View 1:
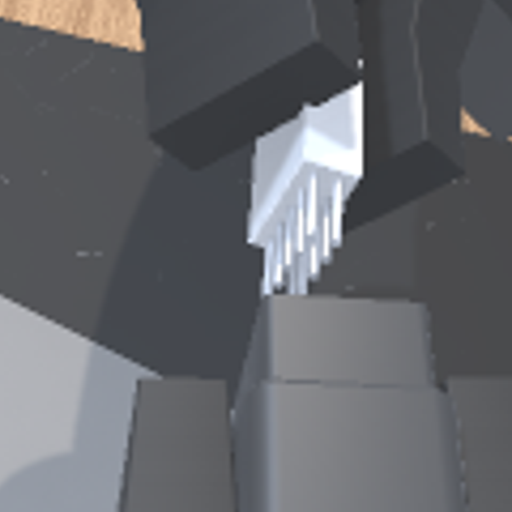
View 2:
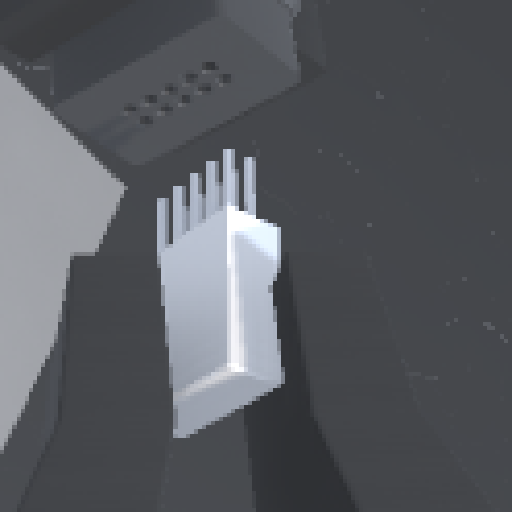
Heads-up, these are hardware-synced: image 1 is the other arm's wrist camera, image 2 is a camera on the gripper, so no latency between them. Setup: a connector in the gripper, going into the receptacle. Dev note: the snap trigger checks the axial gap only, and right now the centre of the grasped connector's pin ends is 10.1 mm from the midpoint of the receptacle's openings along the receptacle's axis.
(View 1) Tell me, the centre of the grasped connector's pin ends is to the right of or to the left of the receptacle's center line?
left
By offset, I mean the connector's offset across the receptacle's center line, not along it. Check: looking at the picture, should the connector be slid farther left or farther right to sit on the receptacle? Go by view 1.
Farther right
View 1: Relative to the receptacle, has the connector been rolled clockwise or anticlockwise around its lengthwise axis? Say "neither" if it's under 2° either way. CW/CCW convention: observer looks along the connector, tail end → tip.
anticlockwise
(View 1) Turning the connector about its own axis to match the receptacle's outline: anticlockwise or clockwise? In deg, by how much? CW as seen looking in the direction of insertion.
14.4° clockwise
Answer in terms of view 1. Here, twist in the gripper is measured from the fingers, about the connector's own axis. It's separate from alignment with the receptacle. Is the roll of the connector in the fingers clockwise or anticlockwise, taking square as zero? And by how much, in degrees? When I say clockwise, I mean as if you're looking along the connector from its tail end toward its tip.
29.0° clockwise
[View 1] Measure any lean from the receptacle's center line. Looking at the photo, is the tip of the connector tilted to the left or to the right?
To the left.
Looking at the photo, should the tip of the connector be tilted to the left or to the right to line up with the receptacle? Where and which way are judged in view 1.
To the right.
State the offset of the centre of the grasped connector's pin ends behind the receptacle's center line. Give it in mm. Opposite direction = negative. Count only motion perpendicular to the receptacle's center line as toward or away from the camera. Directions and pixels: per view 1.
-1
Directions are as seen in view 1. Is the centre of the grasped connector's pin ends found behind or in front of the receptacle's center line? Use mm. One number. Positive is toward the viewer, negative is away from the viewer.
1
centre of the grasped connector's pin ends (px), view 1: (300, 272)
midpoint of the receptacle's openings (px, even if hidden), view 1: (323, 370)
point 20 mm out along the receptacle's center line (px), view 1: (314, 199)
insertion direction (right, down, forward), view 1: [-0.07, 0.71, -0.70]
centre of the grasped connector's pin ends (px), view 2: (204, 180)
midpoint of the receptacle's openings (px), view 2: (176, 95)
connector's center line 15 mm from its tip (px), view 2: (205, 312)
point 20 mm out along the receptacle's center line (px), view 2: (192, 264)
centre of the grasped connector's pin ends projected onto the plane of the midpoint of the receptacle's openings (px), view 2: (196, 98)
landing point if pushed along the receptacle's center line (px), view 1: (304, 362)
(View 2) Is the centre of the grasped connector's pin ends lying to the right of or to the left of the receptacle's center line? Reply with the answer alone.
right
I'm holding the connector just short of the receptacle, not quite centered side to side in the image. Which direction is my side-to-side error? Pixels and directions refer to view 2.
Rightward.
